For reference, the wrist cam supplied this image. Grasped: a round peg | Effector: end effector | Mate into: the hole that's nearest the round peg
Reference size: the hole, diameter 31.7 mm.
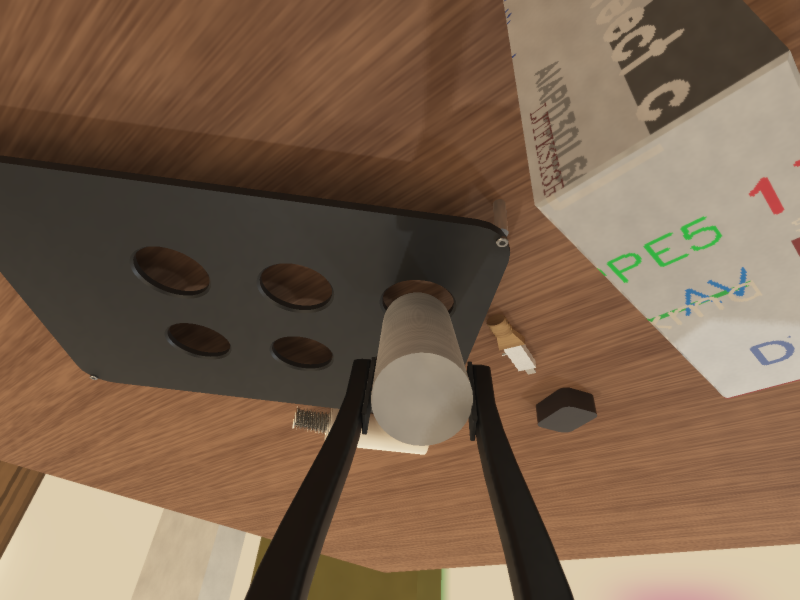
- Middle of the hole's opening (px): (417, 305)
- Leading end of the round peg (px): (416, 325)
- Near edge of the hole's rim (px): (419, 281)
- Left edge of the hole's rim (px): (382, 302)
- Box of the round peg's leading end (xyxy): [382, 292, 451, 357]
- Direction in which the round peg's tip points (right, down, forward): [0.01, -0.25, 0.97]
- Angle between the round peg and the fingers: 17.1°
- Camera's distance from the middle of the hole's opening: 21.2 cm
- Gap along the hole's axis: 9.5 mm
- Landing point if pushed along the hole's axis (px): (418, 308)
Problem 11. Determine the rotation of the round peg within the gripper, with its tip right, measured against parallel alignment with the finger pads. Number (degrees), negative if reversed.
-2.7
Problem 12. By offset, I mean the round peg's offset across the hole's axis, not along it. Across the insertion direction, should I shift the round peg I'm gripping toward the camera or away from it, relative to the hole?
I should shift it toward the camera.
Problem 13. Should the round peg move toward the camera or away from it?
toward
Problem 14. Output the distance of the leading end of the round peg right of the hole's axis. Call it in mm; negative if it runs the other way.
0.2
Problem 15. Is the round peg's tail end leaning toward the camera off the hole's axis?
Yes
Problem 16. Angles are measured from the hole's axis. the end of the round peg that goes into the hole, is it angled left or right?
left
